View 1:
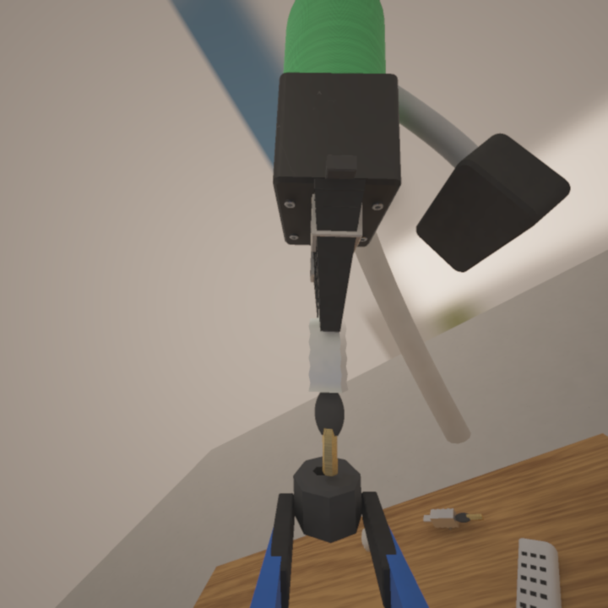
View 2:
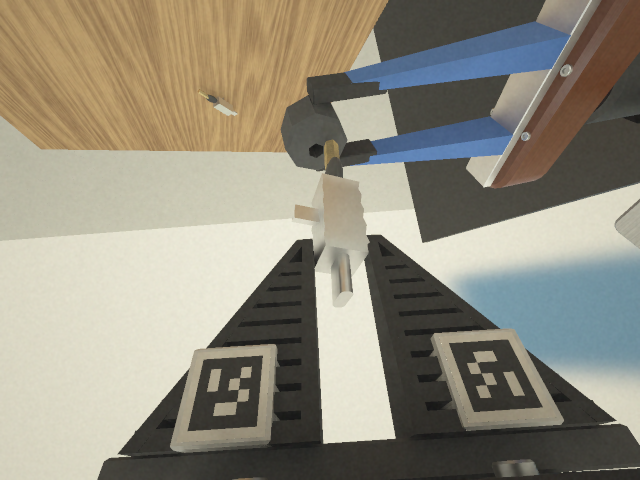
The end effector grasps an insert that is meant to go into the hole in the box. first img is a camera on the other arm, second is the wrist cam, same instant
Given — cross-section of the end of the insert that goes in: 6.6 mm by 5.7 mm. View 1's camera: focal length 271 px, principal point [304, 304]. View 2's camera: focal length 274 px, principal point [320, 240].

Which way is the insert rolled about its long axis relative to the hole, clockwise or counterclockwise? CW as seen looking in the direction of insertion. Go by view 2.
clockwise
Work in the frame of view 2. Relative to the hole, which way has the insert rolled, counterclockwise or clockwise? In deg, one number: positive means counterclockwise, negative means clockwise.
-18
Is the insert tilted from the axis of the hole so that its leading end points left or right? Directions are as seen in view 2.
right
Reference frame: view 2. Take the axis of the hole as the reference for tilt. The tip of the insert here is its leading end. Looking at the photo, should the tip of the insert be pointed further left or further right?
It should be pointed further left.
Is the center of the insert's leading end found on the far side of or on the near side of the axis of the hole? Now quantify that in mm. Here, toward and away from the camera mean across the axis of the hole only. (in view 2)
1.5 mm to the near side
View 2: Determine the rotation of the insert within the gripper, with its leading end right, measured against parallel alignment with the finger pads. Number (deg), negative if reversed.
+2
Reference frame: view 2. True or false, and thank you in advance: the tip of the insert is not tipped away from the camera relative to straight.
False
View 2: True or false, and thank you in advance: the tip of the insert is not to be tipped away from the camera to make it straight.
True
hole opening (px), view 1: [321, 470]
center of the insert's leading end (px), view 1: [330, 473]
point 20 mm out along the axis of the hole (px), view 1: [319, 425]
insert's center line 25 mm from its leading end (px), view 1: [329, 410]
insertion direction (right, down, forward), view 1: [0.03, 1.00, -0.03]
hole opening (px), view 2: [316, 150]
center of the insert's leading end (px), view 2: [330, 145]
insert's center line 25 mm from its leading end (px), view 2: [333, 179]
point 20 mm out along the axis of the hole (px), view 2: [325, 177]
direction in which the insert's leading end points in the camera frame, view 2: [-0.02, -0.77, 0.64]
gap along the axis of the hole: 2.4 mm
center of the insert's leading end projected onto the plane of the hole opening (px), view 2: [329, 142]
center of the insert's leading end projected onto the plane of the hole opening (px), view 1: [330, 479]
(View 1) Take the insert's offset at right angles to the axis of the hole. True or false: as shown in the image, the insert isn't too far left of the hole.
True
